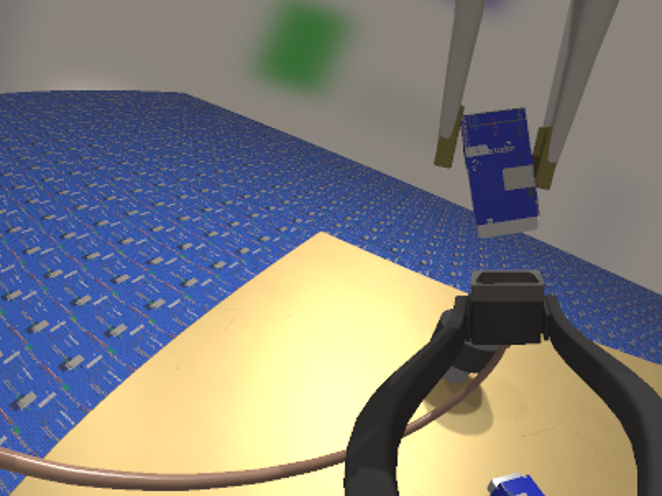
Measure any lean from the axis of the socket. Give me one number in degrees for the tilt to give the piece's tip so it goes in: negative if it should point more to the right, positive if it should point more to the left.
+8°
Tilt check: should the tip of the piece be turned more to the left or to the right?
left
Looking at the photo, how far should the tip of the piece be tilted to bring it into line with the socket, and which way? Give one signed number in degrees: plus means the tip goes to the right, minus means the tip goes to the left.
-8°
